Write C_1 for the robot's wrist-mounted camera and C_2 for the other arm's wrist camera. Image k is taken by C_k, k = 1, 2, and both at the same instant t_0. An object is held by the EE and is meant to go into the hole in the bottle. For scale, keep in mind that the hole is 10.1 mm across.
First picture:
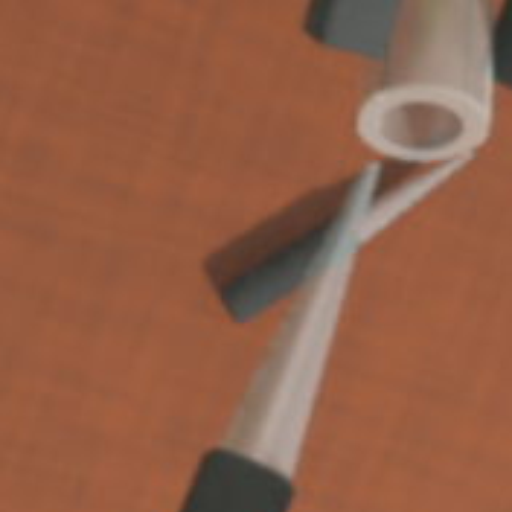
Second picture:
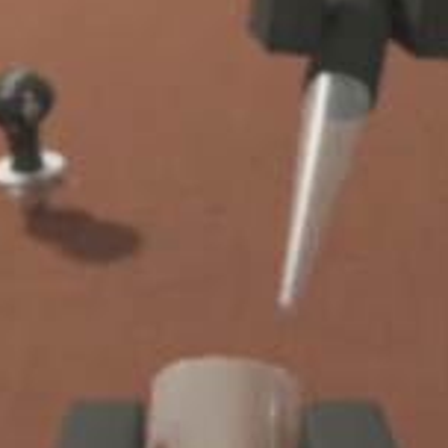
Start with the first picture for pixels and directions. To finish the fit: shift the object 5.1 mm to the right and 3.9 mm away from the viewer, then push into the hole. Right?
Not yet. Swing the object's rear end 15° to the right and 7° toward the viewer, pivoting on its tip. Then make that move, and guide it straight in.
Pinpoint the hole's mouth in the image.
[420, 127]
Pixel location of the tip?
[372, 165]
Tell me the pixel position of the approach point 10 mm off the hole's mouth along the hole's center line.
[414, 198]
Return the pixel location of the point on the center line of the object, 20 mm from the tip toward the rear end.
[308, 322]
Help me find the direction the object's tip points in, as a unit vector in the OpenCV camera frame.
[0.39, -0.88, 0.26]
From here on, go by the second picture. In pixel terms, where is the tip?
[287, 309]
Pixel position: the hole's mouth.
[228, 384]
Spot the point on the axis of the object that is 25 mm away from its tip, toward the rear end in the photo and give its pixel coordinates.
[324, 155]
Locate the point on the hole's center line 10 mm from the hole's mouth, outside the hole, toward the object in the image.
[232, 299]
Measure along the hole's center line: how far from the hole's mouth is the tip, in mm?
8.3 mm
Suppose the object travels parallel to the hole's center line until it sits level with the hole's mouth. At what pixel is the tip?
[286, 382]
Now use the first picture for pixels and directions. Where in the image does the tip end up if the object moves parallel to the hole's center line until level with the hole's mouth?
[378, 105]
